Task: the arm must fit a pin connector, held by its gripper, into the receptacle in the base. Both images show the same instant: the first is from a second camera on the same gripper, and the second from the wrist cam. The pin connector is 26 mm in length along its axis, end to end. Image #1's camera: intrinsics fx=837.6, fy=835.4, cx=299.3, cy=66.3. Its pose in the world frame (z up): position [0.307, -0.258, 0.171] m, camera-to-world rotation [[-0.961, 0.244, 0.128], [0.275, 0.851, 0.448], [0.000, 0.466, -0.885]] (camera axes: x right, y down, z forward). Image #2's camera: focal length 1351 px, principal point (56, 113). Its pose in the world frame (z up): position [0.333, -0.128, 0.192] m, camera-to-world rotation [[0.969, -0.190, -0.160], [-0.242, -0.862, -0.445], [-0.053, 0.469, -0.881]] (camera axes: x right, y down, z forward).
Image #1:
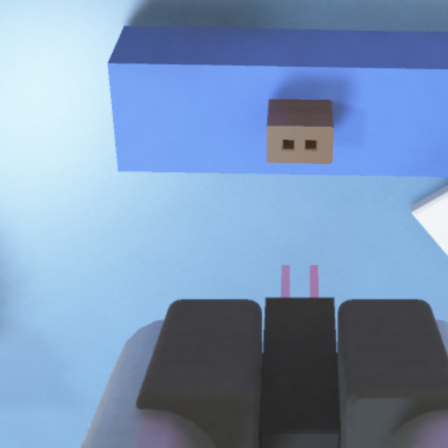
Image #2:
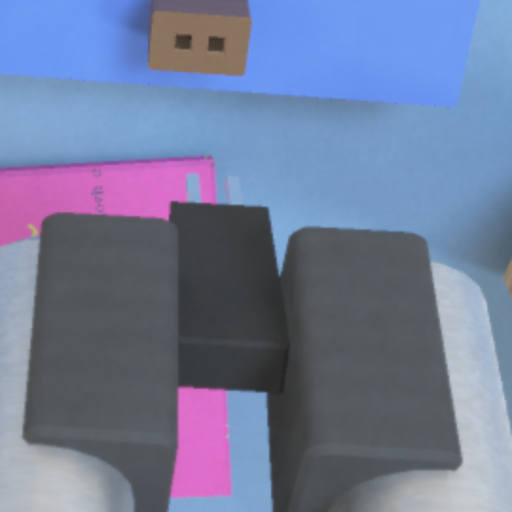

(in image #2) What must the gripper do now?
It's lined up and straight, so slide it straight in.
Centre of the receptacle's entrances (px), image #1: (299, 145)
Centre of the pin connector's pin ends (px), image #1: (299, 268)
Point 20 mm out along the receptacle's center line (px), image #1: (299, 227)
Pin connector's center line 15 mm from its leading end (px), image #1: (299, 361)
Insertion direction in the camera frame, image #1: [0.00, -0.47, 0.89]
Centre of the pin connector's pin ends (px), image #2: (212, 180)
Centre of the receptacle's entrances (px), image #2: (199, 44)
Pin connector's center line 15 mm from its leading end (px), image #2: (221, 278)
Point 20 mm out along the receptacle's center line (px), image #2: (208, 135)
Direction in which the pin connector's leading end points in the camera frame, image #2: [0.05, -0.47, 0.88]
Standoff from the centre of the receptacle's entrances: 2.8 cm
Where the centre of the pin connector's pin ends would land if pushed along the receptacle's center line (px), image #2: (199, 43)
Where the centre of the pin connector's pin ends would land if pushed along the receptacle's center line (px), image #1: (299, 145)
